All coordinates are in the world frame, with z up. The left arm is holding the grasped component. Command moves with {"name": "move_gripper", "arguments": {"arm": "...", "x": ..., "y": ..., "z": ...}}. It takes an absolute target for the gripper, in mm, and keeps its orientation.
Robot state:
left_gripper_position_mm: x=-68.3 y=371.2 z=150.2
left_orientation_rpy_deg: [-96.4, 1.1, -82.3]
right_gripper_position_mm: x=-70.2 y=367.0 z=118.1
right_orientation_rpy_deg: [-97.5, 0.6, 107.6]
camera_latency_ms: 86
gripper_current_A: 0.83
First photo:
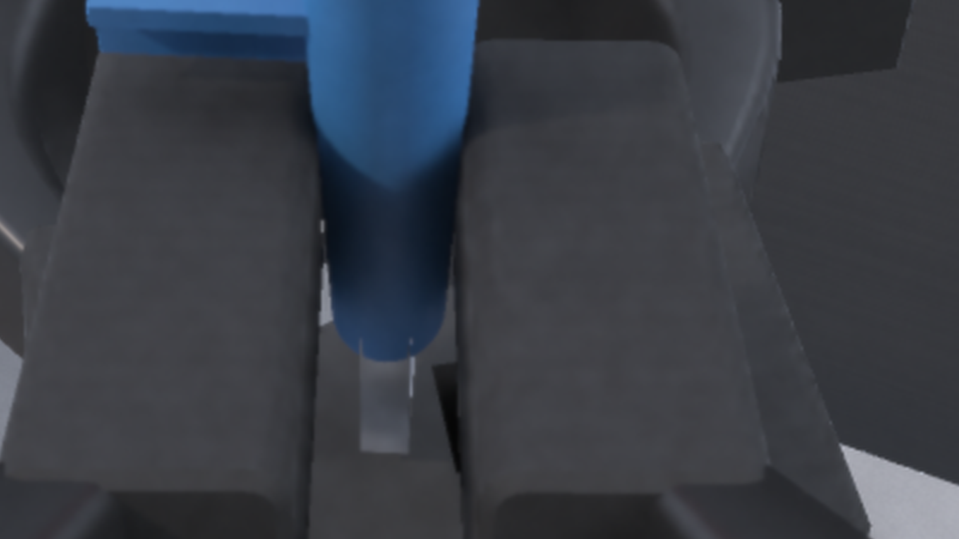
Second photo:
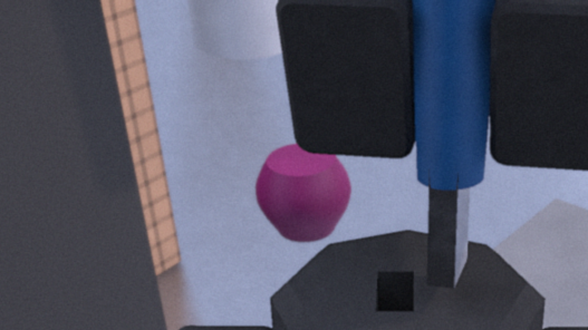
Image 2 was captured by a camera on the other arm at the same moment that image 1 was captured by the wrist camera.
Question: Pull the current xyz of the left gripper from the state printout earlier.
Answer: x=-68.3 y=371.2 z=150.2
